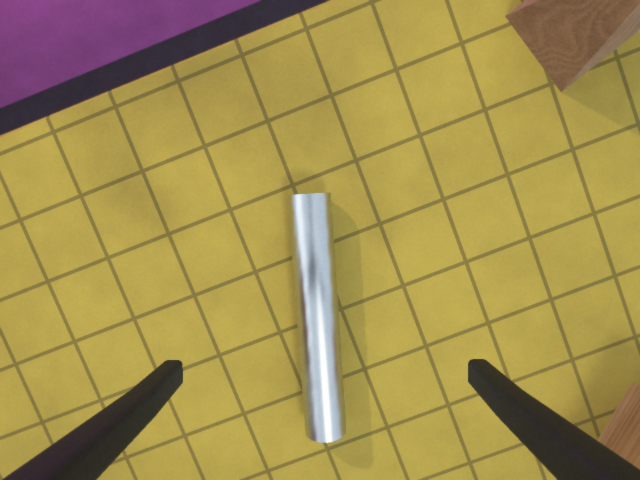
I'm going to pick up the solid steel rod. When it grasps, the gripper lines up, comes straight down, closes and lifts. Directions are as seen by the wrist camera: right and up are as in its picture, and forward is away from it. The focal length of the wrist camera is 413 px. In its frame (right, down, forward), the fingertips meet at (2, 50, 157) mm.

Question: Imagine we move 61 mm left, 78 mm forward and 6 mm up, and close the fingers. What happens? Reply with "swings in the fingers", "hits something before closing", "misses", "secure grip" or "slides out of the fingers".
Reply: hits something before closing
